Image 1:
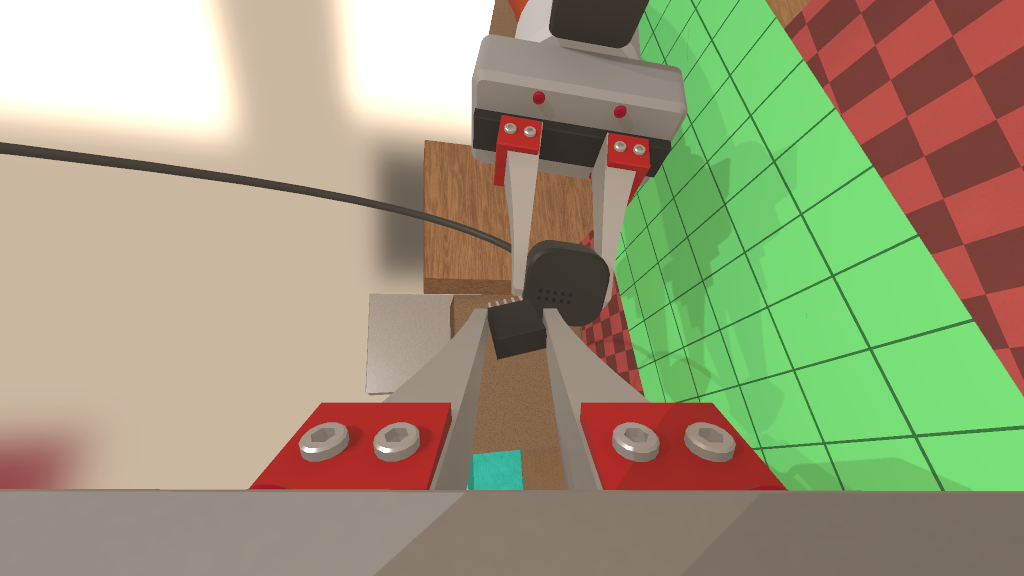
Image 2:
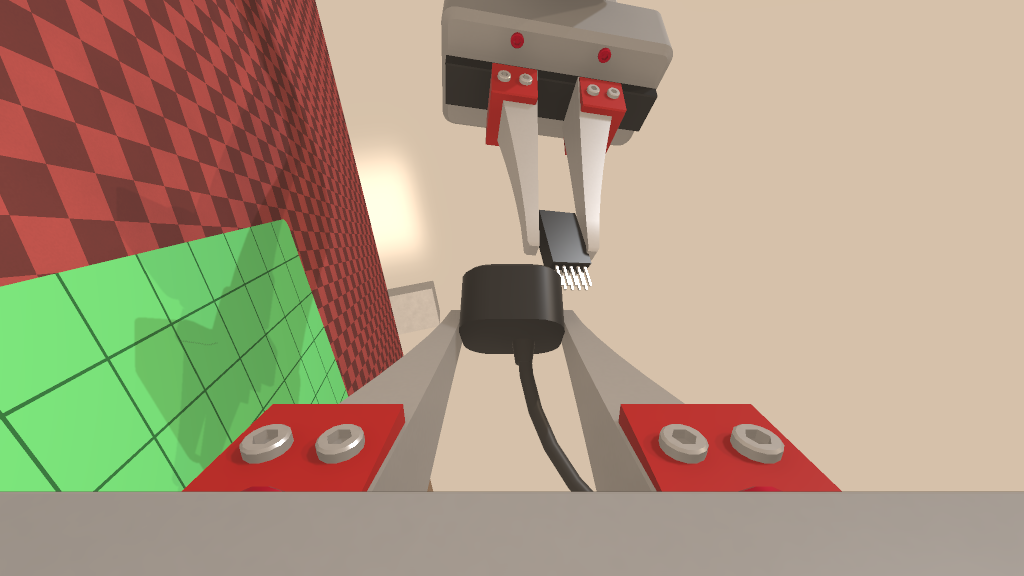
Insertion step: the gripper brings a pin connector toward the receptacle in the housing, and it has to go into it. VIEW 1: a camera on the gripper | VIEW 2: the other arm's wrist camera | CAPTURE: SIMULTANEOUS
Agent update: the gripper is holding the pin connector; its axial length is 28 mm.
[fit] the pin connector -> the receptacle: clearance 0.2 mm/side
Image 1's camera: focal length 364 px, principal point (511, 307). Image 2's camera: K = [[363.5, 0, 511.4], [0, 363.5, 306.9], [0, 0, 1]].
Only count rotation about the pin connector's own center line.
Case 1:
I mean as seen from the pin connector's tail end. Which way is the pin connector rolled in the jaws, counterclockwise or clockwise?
Counterclockwise
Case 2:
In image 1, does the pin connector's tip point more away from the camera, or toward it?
Away
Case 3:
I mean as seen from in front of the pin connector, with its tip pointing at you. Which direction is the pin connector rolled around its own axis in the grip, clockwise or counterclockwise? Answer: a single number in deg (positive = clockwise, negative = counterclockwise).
10
